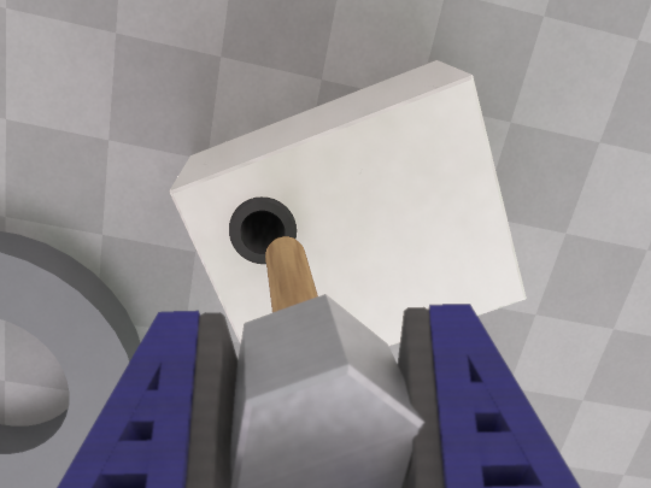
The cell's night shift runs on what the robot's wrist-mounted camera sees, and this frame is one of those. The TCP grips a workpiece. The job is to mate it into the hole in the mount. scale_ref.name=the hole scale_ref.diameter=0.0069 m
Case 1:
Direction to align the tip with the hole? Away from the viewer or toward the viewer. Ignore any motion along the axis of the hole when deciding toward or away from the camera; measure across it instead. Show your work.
Tip at (285, 255), hole at (262, 232)
Gap along the axis ≈ 3.5 mm
Pushed straight in, it lands at (285, 248)
Its miss has a component of 14.2 px away from the viewer
Scale that way ≈ 6.34 px/mm
Offset = 14.2 / 6.34 = 2.2 mm
Final answer: Toward
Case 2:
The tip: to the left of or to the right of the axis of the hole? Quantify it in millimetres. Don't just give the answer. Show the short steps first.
Tip at (285, 255), hole at (262, 232)
Gap along the axis ≈ 3.5 mm
Pushed straight in, it lands at (285, 248)
Its miss has a component of 23.4 px to the right
Scale that way ≈ 6.54 px/mm
Offset = 23.4 / 6.54 = 3.6 mm
Final answer: Right, 3.6 mm
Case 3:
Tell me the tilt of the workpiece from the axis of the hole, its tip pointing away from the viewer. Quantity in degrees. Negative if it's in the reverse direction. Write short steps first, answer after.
If it were straight, the workpiece would be seen about 18° from end-on
It's seen about 17° from end-on
Its rear end leans 18 - 17 = 1° toward the viewer, so its tip points away from the viewer
Final answer: 1
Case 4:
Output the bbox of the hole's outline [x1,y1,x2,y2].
[240, 210, 285, 254]
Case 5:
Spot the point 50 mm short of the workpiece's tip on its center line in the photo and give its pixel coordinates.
(319, 422)
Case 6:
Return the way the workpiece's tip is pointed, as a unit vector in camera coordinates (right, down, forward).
[-0.12, -0.45, 0.88]
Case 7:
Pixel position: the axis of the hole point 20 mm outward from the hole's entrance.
(258, 277)
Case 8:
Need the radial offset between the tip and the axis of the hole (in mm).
4.2 mm
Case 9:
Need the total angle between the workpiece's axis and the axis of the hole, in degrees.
4 degrees
